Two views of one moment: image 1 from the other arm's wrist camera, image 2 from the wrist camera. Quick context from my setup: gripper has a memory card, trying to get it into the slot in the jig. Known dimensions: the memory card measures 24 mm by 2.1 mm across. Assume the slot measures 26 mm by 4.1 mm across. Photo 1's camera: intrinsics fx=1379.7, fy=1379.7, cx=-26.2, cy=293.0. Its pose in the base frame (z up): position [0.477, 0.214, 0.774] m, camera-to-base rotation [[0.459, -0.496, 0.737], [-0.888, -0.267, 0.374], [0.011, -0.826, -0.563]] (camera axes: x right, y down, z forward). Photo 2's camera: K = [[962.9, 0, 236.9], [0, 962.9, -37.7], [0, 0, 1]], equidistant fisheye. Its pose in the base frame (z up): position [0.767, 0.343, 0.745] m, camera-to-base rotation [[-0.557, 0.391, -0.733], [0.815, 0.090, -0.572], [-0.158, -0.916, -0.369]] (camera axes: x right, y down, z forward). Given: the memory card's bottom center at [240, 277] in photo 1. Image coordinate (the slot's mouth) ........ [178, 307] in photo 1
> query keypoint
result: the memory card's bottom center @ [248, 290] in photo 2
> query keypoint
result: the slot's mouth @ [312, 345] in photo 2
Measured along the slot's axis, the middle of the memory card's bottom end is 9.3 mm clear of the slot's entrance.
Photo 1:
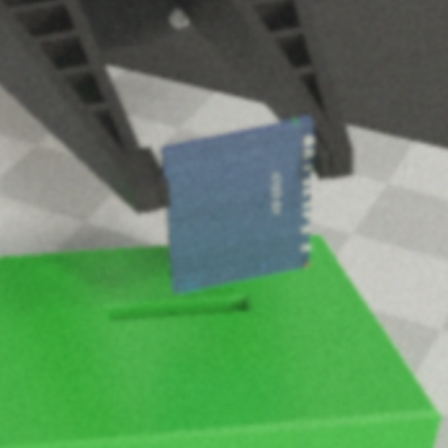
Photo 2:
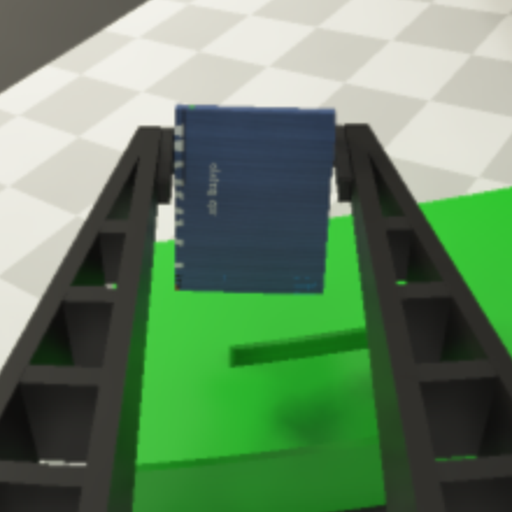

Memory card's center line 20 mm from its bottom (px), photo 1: [238, 190]
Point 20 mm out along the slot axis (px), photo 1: [189, 212]
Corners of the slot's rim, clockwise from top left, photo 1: [105, 306], [244, 296], [251, 308], [110, 319]
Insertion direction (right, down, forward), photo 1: [-0.01, 0.83, 0.56]
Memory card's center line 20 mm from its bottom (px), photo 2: [252, 180]
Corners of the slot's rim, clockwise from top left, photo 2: [232, 347], [389, 324], [393, 341], [233, 364]
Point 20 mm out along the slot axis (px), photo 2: [296, 253]
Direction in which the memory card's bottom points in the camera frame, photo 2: [-0.03, 0.97, 0.22]
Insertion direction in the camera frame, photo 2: [0.16, 0.92, 0.37]
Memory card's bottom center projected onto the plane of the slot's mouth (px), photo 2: [257, 331]
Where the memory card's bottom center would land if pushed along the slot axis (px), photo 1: [233, 321]
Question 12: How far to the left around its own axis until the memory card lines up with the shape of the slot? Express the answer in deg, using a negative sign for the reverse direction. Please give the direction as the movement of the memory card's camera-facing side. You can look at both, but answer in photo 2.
-2
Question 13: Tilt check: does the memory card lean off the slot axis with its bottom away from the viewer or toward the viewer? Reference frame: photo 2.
Toward
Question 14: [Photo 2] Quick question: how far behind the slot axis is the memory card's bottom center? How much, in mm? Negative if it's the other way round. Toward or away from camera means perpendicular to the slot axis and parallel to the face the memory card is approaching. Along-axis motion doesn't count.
6
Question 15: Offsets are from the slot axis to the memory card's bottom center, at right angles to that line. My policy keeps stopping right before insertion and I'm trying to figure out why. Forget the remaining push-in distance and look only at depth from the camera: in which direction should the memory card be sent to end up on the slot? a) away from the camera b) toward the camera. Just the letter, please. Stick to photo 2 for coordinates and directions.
b
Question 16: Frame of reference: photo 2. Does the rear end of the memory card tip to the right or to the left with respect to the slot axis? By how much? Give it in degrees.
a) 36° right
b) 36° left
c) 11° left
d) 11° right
d
